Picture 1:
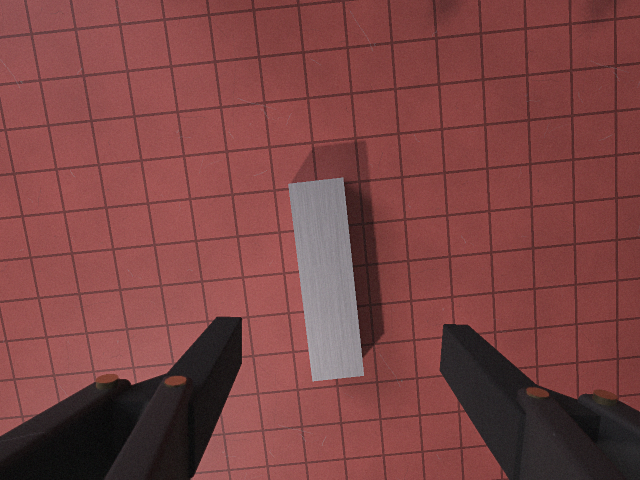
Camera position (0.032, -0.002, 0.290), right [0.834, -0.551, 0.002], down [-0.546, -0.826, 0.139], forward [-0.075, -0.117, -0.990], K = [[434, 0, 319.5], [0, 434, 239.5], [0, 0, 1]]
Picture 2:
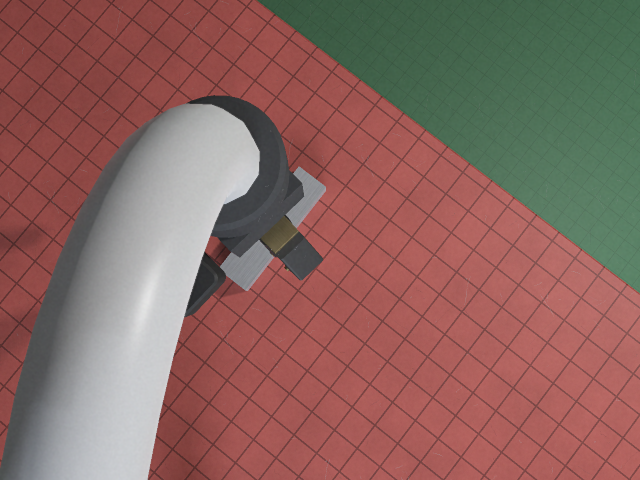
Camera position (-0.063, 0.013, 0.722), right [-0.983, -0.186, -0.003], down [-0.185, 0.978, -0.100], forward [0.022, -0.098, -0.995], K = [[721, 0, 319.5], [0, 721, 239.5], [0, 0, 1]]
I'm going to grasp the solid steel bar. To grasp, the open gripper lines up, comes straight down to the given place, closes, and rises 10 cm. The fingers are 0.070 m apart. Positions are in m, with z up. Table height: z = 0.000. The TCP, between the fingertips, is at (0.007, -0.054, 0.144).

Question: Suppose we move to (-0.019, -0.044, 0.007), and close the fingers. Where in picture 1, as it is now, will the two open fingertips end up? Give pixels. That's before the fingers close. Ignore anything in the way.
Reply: (237, 272) and (343, 276)

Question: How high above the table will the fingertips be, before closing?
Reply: 0.007 m

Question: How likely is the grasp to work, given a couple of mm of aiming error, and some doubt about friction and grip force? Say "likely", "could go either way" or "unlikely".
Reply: unlikely

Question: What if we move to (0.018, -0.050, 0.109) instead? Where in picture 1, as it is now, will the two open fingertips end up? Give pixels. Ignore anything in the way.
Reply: (273, 289) and (436, 295)

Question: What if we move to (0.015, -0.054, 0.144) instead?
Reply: (261, 329) and (461, 335)

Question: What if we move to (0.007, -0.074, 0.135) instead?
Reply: (277, 375) and (462, 381)

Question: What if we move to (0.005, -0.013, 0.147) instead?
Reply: (164, 249) and (374, 256)
